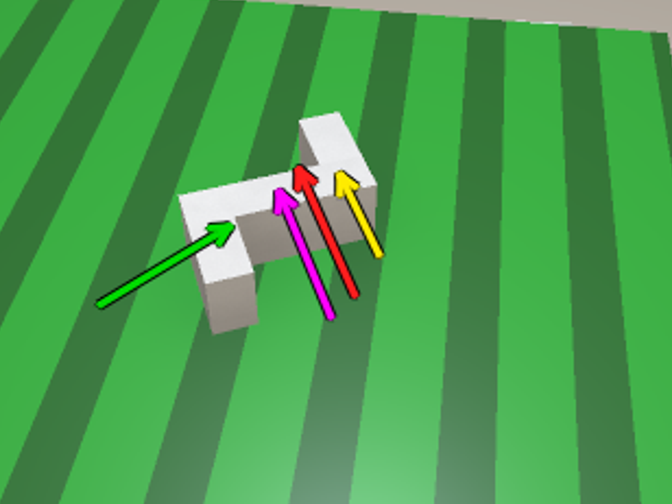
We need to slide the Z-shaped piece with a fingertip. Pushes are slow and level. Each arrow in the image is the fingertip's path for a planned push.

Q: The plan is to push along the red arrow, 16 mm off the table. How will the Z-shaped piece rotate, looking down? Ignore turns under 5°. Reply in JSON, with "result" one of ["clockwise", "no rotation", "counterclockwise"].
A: {"result": "counterclockwise"}
